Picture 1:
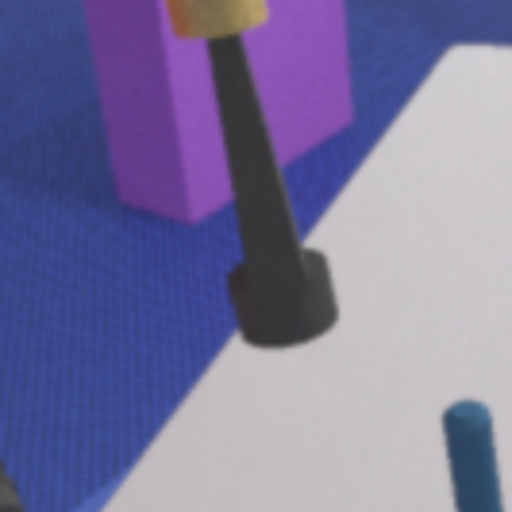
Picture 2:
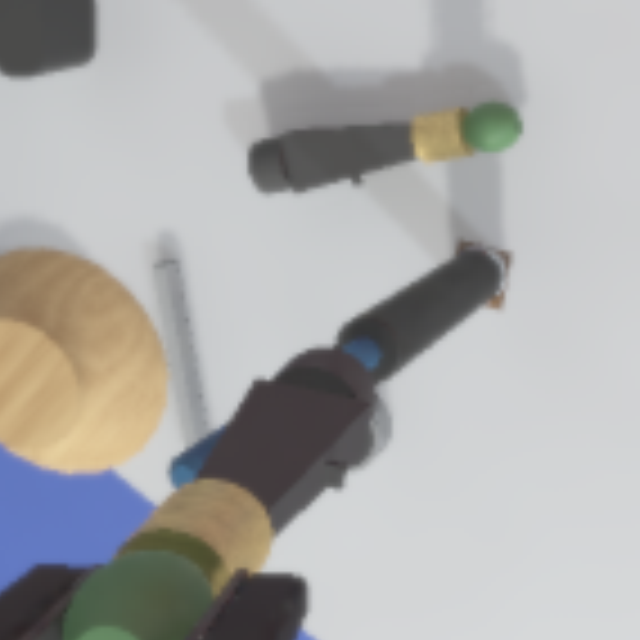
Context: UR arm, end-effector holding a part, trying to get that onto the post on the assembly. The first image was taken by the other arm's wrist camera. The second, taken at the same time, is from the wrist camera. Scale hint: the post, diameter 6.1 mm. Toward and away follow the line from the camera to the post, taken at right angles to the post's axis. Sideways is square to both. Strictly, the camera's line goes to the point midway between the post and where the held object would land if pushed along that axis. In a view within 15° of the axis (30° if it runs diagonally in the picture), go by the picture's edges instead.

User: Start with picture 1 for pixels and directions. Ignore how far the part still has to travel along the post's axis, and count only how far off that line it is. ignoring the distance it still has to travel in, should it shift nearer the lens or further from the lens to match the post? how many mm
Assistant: nearer the lens, 18 mm
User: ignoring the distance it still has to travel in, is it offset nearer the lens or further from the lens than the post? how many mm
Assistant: further from the lens, 18 mm
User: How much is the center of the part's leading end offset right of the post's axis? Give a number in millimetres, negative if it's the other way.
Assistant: -19
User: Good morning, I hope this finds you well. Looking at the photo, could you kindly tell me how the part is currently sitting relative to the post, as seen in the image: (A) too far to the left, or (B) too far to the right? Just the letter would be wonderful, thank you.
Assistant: A
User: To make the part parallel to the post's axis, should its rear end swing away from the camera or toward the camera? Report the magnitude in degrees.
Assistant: Toward, 9°
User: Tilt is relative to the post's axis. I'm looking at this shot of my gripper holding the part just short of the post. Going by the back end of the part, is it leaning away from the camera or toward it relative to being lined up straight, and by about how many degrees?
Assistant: Away from the camera, 9°
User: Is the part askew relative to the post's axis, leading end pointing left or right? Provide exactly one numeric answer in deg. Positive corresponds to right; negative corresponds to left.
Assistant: 1
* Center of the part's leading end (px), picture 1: [290, 325]
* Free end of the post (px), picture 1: [465, 408]
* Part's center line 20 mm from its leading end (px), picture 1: [257, 183]
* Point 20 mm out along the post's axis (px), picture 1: [445, 272]
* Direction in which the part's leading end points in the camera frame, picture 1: [0.12, 0.91, 0.39]
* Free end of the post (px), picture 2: [183, 478]
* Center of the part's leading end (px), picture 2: [327, 394]
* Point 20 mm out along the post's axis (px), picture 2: [93, 540]
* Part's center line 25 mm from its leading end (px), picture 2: [264, 471]
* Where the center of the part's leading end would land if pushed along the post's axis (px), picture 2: [340, 385]
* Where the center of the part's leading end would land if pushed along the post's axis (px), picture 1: [295, 349]
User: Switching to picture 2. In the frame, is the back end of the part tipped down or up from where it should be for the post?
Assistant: down
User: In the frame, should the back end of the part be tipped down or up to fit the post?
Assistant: up
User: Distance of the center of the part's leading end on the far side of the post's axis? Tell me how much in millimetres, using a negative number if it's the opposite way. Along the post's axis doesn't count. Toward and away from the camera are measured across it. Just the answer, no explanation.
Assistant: -27
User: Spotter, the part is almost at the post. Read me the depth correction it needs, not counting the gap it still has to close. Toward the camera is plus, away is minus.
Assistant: -27 mm
